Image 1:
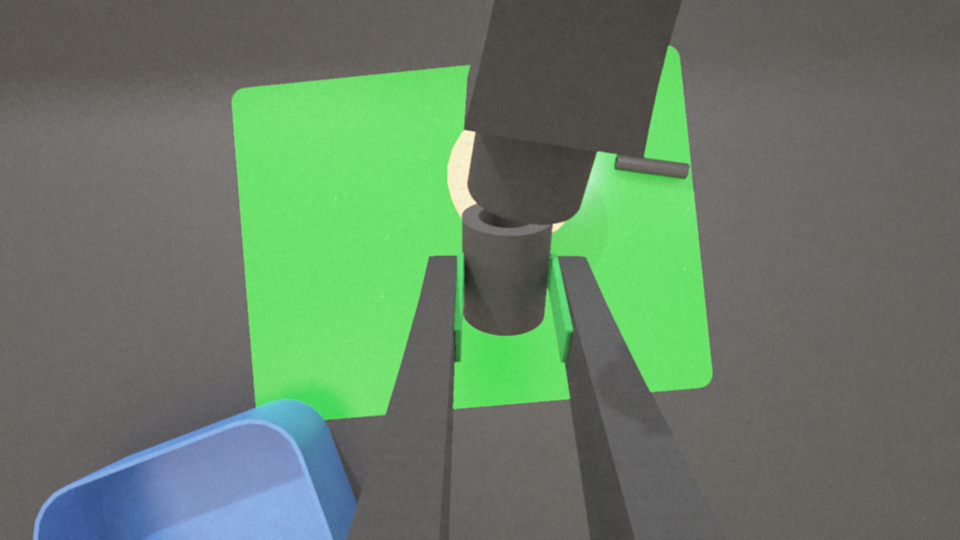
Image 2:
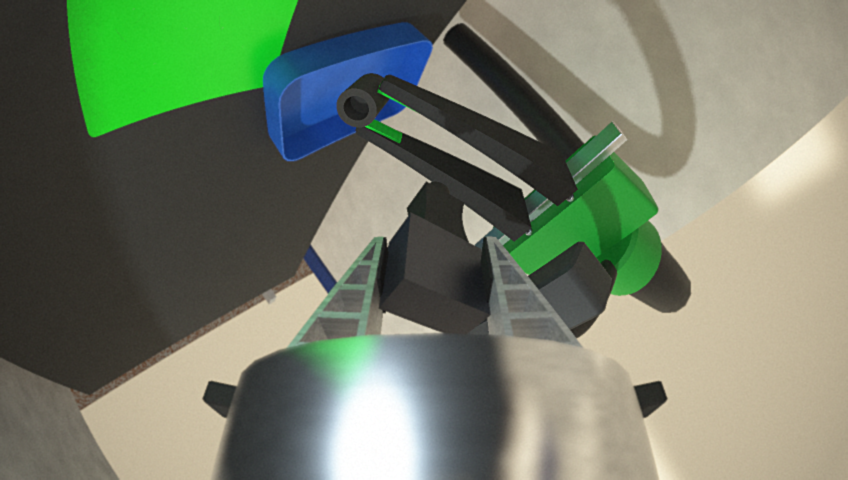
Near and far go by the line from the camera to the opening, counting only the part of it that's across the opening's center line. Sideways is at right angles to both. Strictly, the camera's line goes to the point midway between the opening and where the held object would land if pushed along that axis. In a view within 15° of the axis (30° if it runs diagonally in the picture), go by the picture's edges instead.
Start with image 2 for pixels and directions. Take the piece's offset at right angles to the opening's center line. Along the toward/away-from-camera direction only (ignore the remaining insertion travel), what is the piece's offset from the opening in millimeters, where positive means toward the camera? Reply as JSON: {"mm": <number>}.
{"mm": -6}

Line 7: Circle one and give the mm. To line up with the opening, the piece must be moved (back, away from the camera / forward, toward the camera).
Forward, toward the camera, 6 mm

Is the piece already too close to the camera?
No

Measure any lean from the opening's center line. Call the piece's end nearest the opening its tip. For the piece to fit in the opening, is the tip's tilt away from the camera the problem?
Yes

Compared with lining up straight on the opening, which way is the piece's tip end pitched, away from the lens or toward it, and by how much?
Away from the lens, 8°

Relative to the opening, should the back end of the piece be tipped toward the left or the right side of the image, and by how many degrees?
Toward the left side, 5 degrees

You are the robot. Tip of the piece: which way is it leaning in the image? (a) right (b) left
b

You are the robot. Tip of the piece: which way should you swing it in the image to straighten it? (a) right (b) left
a

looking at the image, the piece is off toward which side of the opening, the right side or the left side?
the right side

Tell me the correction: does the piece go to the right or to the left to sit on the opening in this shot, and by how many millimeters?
To the left, 47 millimeters
